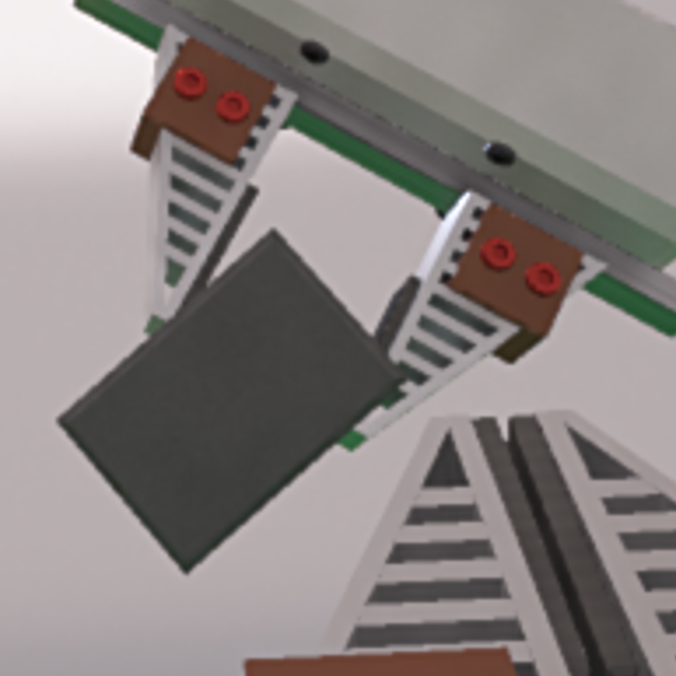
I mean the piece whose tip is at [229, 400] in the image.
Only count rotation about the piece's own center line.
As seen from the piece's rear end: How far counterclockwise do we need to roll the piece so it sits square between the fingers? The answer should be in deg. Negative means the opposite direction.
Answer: -19
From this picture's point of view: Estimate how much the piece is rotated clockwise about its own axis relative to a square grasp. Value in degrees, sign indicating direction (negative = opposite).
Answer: 19
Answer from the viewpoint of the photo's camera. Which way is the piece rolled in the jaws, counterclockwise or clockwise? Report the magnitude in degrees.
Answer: clockwise, 19°
